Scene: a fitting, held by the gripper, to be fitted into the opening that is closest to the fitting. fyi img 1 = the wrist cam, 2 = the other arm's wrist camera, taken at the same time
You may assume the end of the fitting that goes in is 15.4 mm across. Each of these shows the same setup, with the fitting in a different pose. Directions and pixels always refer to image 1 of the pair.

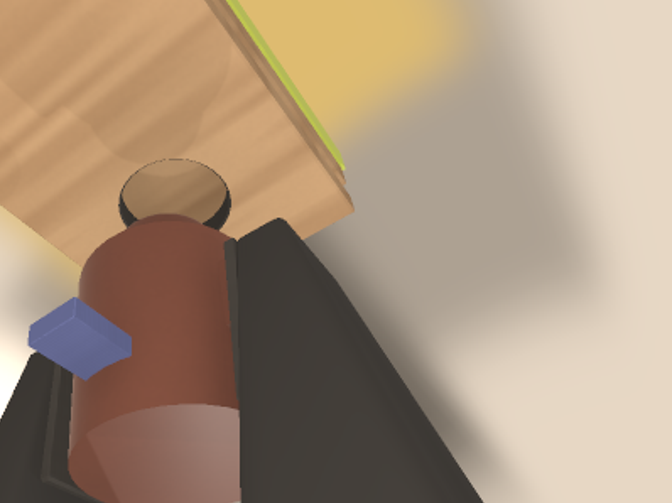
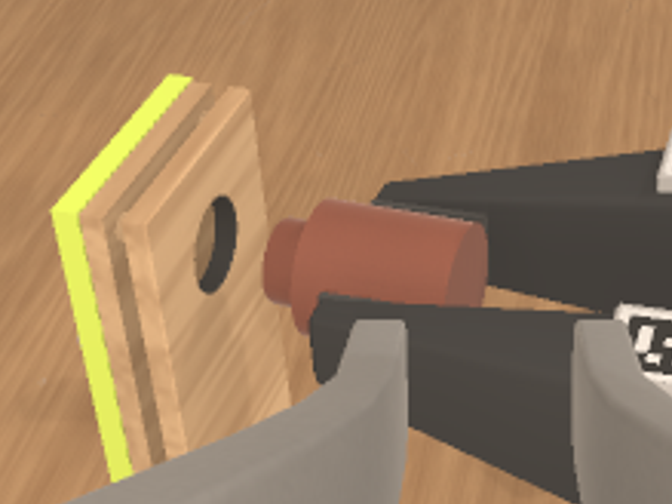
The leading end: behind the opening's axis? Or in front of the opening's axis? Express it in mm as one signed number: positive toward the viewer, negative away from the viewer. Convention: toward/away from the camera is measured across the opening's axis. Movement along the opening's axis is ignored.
1.0

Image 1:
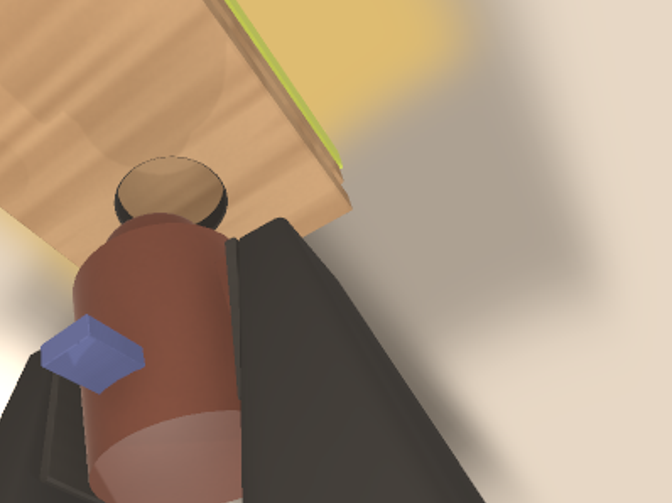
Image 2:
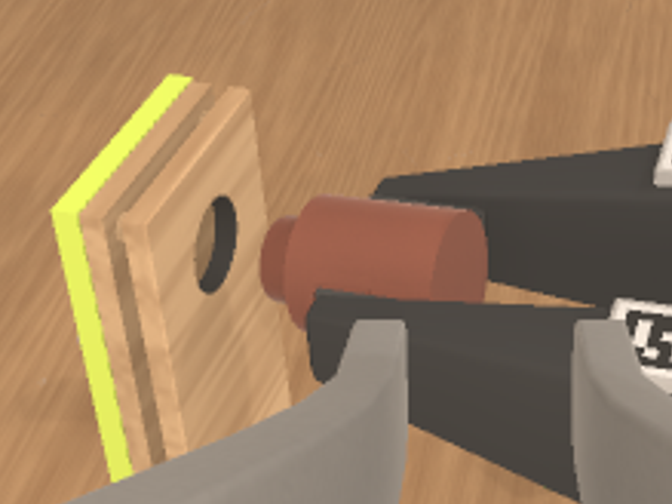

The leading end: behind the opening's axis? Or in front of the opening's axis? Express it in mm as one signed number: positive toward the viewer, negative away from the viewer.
0.7

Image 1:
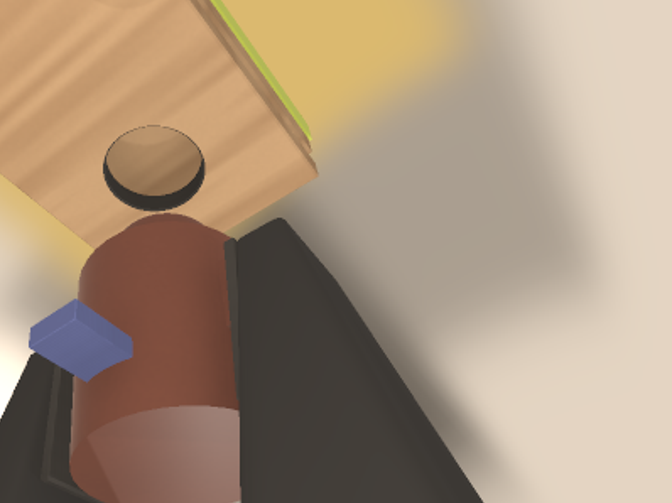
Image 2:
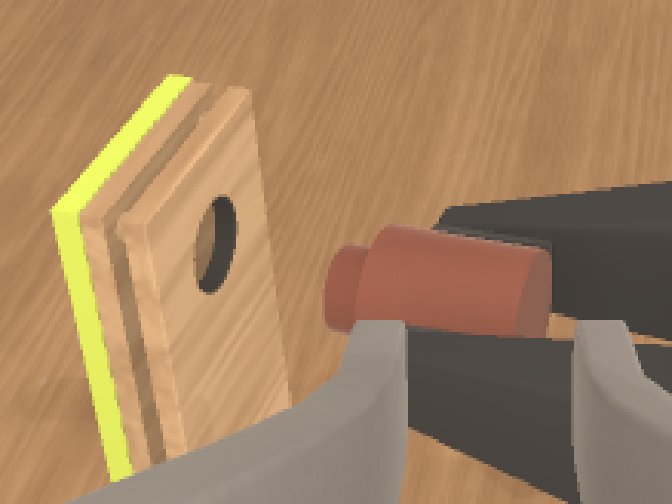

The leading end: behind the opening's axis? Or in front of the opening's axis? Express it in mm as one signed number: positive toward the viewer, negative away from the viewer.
3.8
